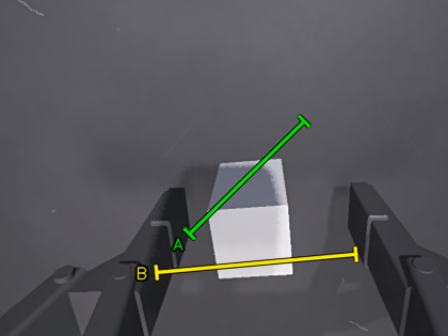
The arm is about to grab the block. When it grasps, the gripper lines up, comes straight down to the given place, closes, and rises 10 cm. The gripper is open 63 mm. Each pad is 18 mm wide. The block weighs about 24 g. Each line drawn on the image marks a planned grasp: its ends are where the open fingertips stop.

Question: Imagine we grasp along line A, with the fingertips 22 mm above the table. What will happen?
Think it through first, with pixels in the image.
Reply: Open fingertips: [189, 233] and [304, 121]
Way in: clear.
The fingers overlap it by 12 mm from their tips.
They meet a corner or a slope.
That's too steep for friction to hold.
Answer: It slips out as the fingers close.
